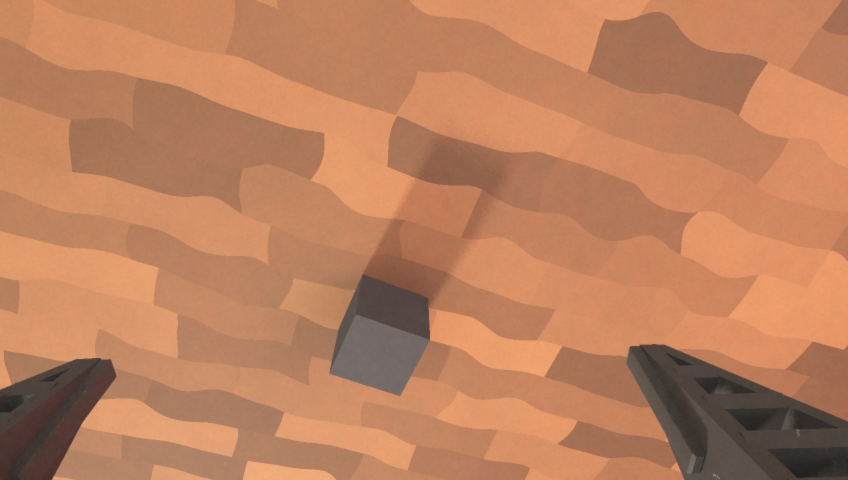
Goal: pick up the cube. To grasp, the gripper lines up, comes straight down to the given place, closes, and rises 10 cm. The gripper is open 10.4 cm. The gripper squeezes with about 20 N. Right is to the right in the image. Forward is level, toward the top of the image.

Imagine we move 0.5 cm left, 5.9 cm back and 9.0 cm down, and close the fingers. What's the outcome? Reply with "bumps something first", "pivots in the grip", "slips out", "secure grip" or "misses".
secure grip

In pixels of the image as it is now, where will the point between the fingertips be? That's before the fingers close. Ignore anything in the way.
[381, 334]

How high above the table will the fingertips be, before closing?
1.4 cm
